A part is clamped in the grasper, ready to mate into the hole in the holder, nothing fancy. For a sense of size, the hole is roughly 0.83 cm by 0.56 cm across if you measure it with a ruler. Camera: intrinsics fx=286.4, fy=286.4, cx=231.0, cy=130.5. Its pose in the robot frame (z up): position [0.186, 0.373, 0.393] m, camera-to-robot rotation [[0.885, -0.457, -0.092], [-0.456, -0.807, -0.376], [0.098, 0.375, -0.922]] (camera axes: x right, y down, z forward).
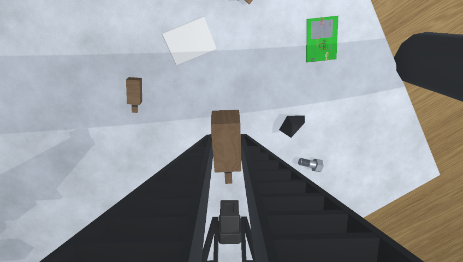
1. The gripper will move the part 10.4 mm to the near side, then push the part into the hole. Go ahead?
Yes. It's already straight, so go ahead.

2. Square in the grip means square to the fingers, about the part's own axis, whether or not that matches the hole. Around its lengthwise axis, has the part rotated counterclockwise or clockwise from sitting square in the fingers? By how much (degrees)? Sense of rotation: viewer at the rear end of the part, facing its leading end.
Can't tell exactly from this view: probably between 4.0 degrees clockwise and 25.0 degrees counterclockwise. I'd look again from closer, or from another side.

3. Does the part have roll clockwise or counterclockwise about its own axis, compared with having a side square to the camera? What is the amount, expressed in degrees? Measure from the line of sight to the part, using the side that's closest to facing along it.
Hard to tell from this view: probably between 22.0 degrees clockwise and 7.0 degrees counterclockwise. A closer look or another angle would help.

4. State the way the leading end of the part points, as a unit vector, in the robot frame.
[-0.41, -0.90, -0.14]

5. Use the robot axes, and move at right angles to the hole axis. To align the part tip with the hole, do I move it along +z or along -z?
+z

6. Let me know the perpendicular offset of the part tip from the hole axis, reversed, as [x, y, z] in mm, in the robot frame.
[-1.1, -1.1, 10.3]
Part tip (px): (228, 180)
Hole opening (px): (229, 207)
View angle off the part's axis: 50.1 degrees

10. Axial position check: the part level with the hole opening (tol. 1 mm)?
No
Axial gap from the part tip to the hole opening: 14.0 mm
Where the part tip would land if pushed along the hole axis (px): (228, 196)
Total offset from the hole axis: 10.4 mm
